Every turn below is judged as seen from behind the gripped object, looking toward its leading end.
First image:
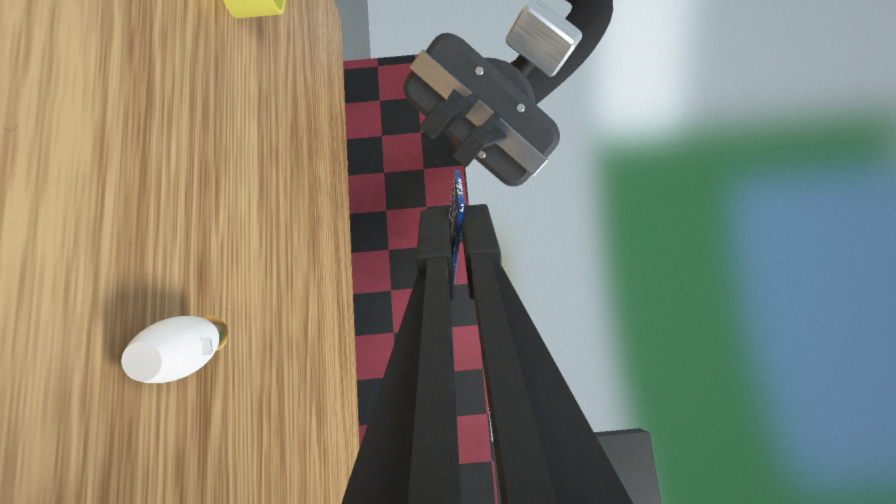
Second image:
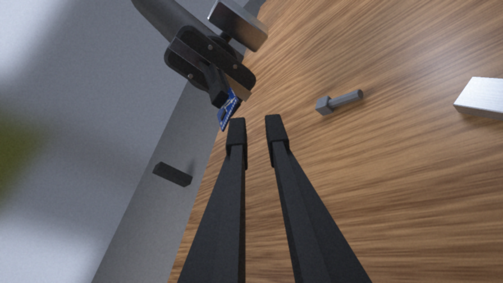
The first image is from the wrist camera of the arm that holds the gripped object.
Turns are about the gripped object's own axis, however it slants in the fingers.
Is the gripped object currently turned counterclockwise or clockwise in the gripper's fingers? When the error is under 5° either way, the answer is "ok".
clockwise
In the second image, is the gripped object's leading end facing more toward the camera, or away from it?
toward
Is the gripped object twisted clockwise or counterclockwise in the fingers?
clockwise
